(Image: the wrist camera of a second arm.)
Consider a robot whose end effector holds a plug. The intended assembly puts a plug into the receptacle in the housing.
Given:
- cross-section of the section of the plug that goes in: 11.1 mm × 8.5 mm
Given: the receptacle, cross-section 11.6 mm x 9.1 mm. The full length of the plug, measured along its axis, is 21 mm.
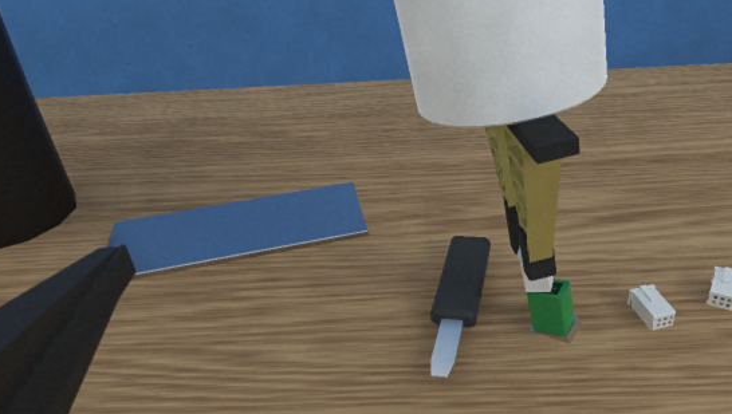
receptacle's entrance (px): (548, 287)
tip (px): (539, 286)
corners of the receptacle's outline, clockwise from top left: (539, 280), (564, 283), (557, 294), (532, 291)
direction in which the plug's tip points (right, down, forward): [0.24, 0.80, 0.55]
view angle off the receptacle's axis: 55°
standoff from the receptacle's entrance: 0.7 mm
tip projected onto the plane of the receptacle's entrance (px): (540, 287)
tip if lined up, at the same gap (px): (548, 286)
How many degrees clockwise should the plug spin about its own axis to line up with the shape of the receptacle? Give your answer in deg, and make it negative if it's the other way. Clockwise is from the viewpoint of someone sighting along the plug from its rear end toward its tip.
12
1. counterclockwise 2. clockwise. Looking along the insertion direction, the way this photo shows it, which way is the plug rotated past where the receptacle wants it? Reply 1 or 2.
1
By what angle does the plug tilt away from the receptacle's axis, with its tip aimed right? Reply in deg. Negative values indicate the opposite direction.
1
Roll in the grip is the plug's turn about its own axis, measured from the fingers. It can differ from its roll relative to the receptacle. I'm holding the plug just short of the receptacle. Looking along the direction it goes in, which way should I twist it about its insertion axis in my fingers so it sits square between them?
Counterclockwise
